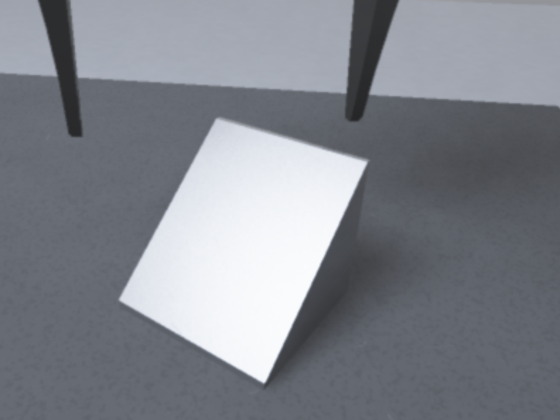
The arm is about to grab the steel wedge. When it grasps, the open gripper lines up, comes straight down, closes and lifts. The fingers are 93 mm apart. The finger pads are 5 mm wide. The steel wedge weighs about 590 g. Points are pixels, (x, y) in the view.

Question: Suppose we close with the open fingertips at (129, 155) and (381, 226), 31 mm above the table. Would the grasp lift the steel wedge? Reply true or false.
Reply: true
